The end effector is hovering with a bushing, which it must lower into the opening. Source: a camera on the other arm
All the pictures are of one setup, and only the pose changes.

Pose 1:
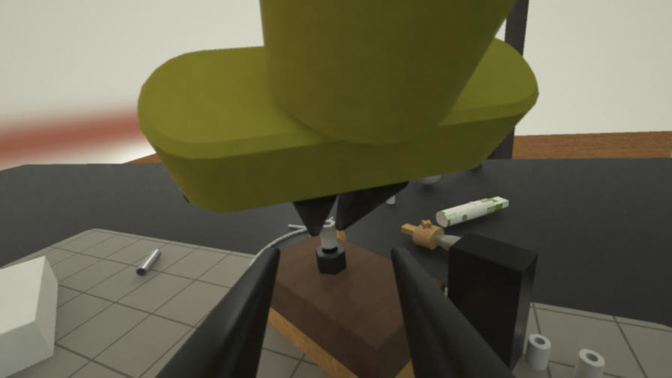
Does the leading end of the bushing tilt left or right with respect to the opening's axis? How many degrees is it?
0 deg
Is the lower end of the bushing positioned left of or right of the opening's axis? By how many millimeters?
0.0 mm
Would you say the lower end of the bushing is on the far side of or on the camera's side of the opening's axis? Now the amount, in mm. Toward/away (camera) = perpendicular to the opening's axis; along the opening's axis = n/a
0.0 mm
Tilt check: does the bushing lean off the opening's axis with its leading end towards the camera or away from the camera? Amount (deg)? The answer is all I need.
0 deg

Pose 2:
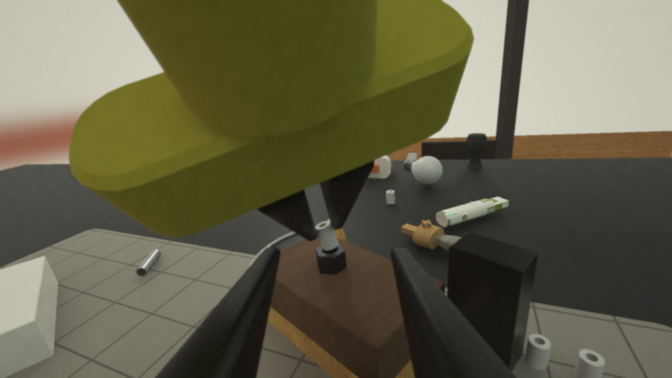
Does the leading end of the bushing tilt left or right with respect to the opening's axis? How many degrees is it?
Right, 14 deg
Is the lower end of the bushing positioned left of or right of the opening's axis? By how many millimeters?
Right, 0.7 mm
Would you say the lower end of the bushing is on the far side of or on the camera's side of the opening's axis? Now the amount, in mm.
Camera's side, 2.8 mm
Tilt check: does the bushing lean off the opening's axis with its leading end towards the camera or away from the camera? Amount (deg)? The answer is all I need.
Towards, 2 deg

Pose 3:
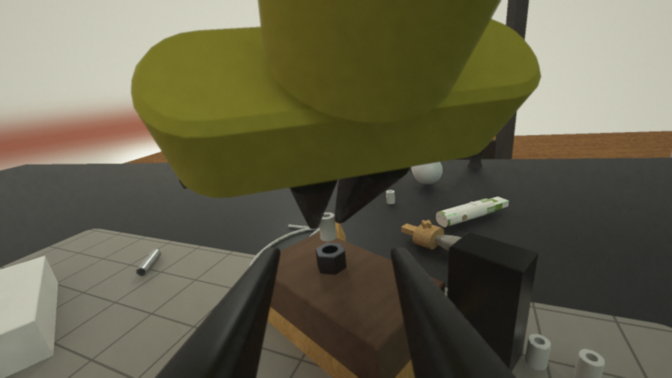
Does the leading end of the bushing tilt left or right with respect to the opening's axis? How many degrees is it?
0 deg
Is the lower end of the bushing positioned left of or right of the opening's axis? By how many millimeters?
0.0 mm
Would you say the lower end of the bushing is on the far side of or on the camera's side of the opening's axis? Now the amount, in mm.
0.0 mm
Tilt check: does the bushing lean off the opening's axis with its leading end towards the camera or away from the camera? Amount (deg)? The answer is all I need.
0 deg

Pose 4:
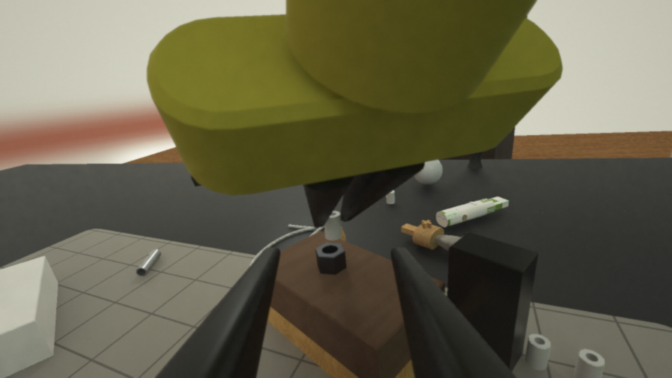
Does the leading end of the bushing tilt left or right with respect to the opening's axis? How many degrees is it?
Left, 2 deg
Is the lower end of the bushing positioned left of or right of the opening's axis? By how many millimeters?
Right, 3.0 mm
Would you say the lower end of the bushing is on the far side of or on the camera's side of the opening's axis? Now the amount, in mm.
Camera's side, 3.4 mm
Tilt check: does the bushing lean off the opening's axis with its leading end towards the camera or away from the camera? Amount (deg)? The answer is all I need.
Towards, 1 deg

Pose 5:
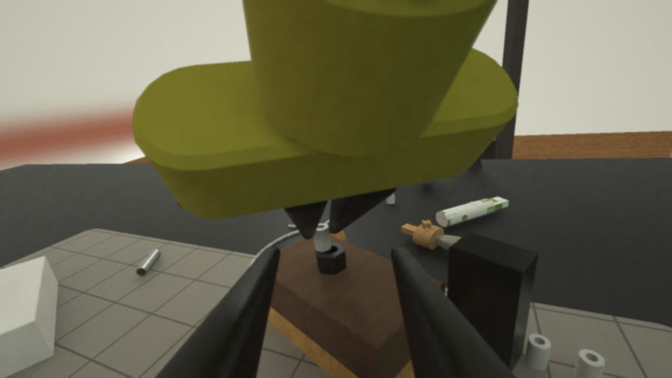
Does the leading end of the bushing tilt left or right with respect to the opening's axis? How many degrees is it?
0 deg
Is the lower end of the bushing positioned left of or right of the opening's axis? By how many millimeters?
Left, 4.0 mm
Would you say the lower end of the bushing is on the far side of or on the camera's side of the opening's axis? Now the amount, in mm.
Far side, 3.3 mm
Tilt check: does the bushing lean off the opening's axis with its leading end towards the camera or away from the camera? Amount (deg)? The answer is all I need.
0 deg

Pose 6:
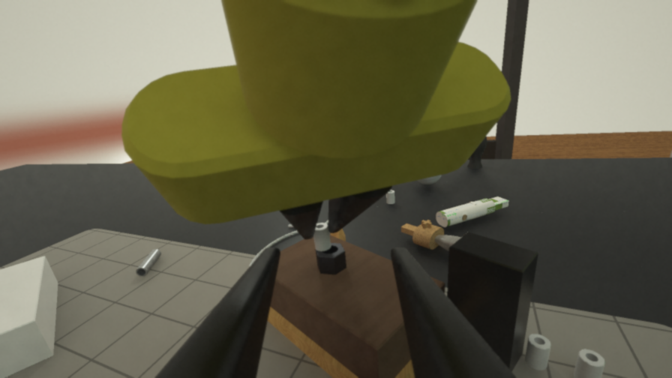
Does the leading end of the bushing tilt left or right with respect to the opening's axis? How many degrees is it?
Right, 2 deg
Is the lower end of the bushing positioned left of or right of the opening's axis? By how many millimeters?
Left, 3.9 mm
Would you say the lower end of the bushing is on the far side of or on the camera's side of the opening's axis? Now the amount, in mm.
Far side, 3.7 mm
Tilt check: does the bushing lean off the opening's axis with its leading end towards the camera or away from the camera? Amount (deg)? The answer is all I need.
0 deg

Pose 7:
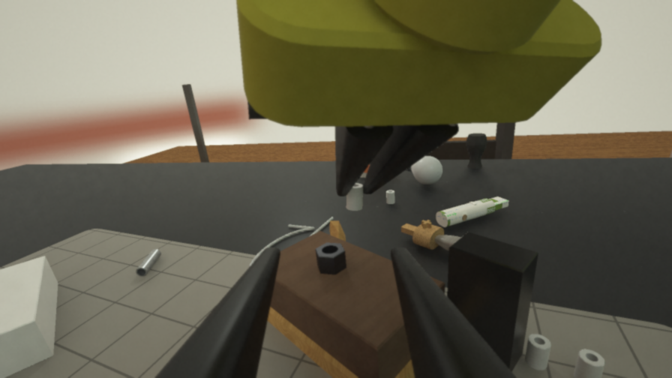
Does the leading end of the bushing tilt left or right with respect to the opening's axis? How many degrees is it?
Left, 6 deg
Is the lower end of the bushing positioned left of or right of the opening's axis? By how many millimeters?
Right, 17.1 mm
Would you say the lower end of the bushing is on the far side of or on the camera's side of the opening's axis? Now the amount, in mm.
Far side, 8.4 mm
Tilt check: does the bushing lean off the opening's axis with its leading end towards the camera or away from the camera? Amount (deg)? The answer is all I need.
Towards, 1 deg

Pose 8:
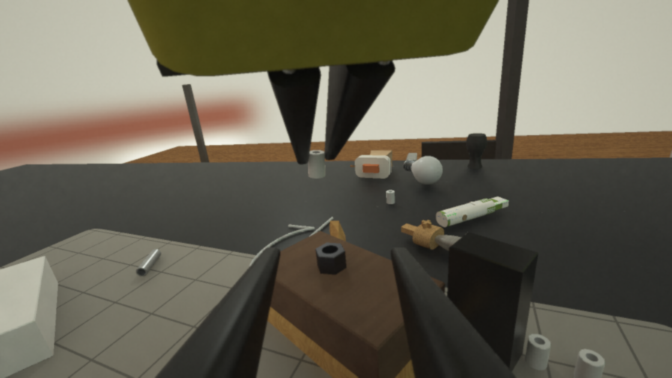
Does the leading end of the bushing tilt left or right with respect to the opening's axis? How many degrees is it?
Left, 5 deg
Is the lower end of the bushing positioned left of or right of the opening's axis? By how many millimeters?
Left, 2.9 mm
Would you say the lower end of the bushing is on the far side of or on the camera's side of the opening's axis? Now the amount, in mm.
Far side, 10.9 mm
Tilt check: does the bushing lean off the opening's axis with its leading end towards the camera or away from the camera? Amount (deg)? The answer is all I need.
Away, 2 deg
